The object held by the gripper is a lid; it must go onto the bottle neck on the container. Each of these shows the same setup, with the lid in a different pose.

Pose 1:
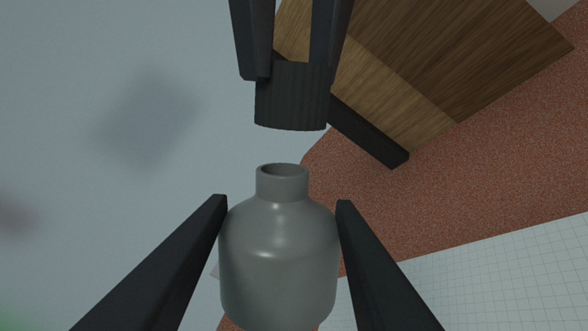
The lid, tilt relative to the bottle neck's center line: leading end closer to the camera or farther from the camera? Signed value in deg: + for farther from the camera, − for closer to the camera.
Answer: 2
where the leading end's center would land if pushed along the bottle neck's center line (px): [288, 171]

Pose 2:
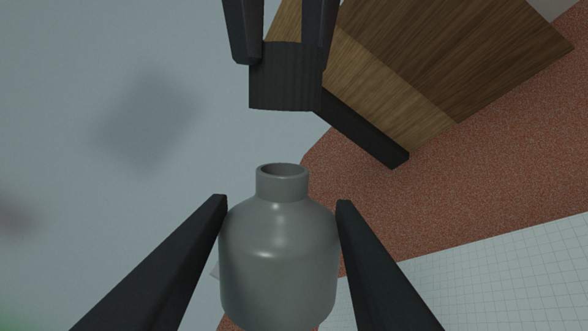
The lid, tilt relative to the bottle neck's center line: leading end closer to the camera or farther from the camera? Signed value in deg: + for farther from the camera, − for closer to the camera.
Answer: 0
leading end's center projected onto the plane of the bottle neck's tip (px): [282, 169]

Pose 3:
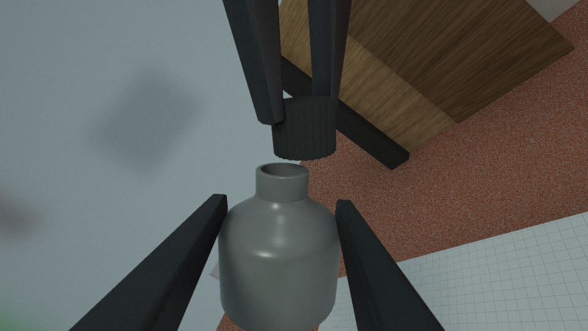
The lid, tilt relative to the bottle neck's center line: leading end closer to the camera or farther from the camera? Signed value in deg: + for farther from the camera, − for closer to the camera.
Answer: 6
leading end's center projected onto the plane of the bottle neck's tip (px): [303, 164]

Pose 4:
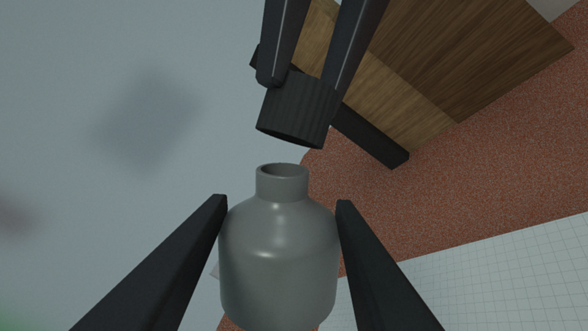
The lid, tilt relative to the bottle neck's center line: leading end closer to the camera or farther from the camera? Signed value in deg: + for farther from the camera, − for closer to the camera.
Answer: -15
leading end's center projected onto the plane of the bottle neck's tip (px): [287, 170]

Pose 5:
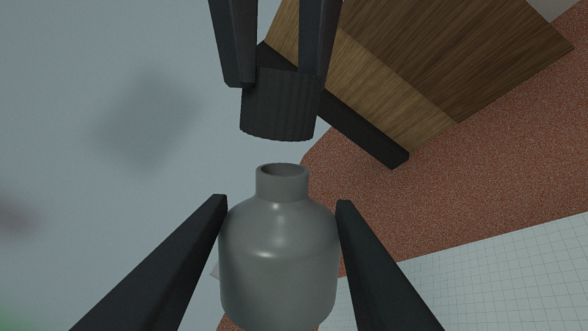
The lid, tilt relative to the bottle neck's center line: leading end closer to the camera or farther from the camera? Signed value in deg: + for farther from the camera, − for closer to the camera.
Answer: 5
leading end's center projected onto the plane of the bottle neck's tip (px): [275, 173]

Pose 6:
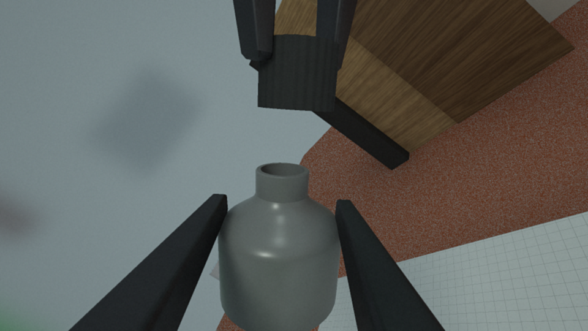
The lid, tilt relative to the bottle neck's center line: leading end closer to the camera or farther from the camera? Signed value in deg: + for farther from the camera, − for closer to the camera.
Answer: -1
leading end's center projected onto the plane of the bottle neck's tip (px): [292, 174]

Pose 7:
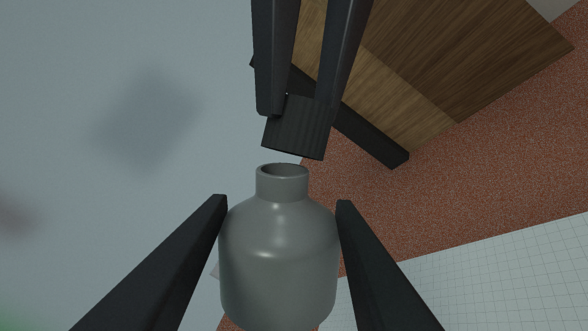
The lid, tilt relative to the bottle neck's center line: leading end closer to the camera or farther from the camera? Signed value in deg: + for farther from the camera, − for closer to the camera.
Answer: -14
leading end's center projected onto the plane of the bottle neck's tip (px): [291, 165]

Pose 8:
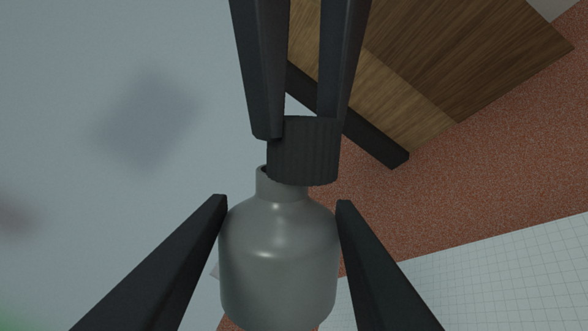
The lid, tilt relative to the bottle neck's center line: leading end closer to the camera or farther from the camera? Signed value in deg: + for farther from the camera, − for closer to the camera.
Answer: 0
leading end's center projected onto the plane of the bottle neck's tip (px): [301, 174]
